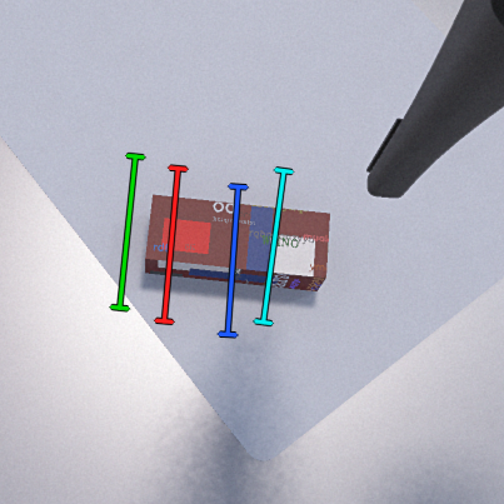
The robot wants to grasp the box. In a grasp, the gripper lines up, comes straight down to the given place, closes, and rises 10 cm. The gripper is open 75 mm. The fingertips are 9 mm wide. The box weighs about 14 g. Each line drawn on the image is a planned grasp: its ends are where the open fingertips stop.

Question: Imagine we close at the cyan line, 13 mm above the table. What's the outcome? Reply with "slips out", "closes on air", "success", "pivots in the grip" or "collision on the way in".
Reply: success
